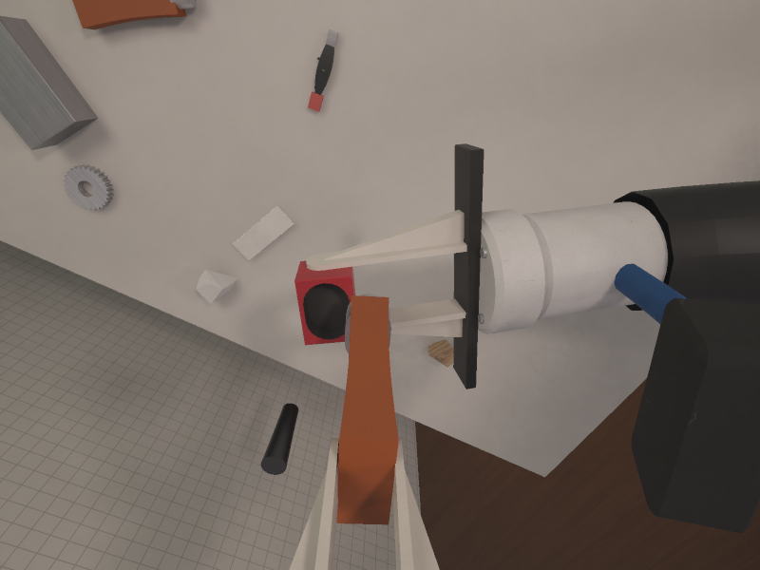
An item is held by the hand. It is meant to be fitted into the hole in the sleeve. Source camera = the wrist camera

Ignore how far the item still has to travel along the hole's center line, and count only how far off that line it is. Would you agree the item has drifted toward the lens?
No
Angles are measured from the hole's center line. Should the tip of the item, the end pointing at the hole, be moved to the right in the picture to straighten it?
No
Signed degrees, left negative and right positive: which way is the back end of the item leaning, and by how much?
-2°
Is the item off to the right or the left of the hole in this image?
The right
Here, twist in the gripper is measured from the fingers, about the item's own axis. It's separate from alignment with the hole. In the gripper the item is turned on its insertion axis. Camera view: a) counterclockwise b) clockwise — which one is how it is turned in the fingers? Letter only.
b
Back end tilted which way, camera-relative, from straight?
Away from the camera.
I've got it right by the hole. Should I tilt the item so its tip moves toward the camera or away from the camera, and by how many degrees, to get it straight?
Tip away from the camera, 4°
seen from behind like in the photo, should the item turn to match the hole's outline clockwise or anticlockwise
anticlockwise
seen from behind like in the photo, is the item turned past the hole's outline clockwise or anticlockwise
clockwise
